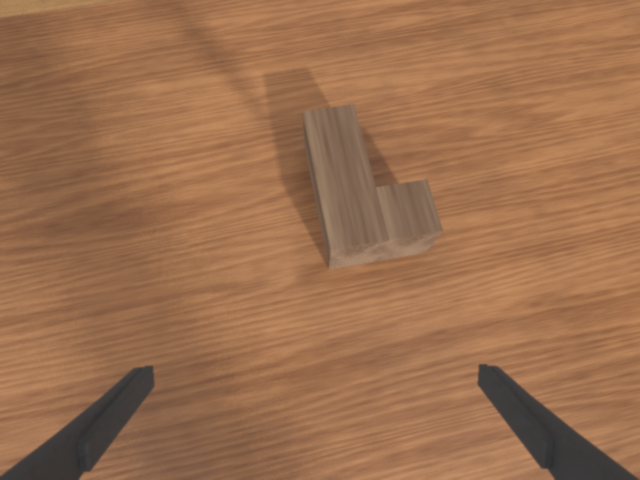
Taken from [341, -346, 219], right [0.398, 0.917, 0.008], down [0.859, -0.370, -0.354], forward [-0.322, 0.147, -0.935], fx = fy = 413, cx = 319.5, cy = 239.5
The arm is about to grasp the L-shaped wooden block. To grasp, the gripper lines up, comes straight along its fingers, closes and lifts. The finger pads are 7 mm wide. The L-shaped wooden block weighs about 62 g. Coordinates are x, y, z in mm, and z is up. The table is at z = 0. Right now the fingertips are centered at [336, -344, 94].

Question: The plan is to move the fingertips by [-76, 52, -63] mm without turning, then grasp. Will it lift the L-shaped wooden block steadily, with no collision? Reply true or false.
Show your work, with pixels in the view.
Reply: Open fingertips: [260, 192] and [443, 192]
Their height above the table: 32 mm
Way in: clear.
The fingers overlap it by 3 mm from their tips.
Width at the pads: 56 mm
Once gripped, the pads press on it about 10° from head-on.
Weight: about 62 g
Center of mass: [356, 195]
The pads can hold that.
Answer: true

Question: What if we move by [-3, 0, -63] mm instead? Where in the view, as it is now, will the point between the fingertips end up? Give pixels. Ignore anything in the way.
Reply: [314, 375]

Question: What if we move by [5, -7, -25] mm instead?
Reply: [302, 401]

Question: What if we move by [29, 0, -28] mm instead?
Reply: [351, 462]

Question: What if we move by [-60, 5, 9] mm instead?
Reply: [257, 183]
